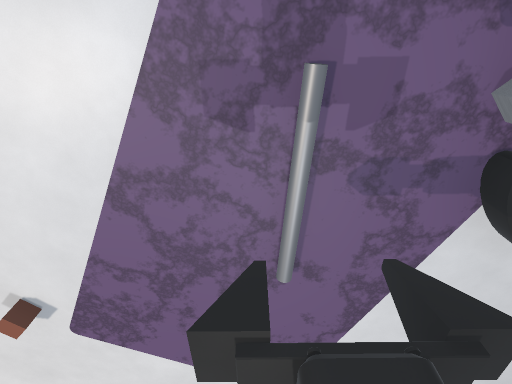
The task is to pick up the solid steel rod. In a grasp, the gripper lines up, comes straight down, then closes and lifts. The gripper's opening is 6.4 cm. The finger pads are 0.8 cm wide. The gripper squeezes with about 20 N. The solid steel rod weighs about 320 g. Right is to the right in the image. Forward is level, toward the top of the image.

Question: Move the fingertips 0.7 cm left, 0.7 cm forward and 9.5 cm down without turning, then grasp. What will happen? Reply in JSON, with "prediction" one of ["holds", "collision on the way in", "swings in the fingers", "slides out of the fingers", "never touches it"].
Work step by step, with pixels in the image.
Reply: Open fingertips: [253, 178] and [329, 177]
Their height above the table: 0.7 cm
Way in: clear.
The fingers overlap it by 0.9 cm from their tips.
Width at the pads: 1.6 cm
Once gripped, the pads press on it head-on.
Weight: about 320 g
Center of mass: [296, 192], 1.3 cm horizontally from the middle of where it's gripped
The pads can hold that.
Answer: {"prediction": "holds"}
